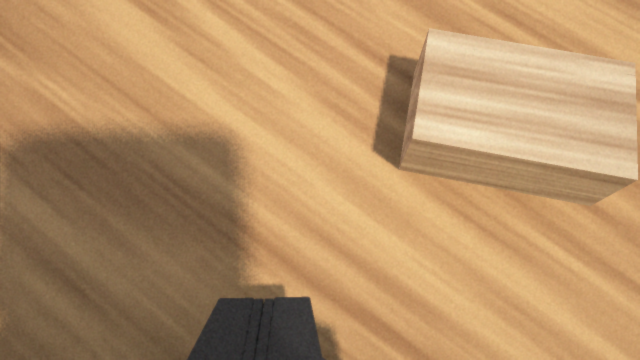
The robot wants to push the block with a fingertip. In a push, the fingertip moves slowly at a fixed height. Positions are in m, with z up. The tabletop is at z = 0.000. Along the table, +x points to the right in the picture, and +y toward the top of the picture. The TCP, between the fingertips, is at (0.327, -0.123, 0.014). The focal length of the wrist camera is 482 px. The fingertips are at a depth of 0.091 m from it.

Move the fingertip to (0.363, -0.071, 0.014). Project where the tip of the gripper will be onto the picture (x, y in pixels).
(435, 80)

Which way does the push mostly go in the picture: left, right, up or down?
up

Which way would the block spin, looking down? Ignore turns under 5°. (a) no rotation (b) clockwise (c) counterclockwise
b
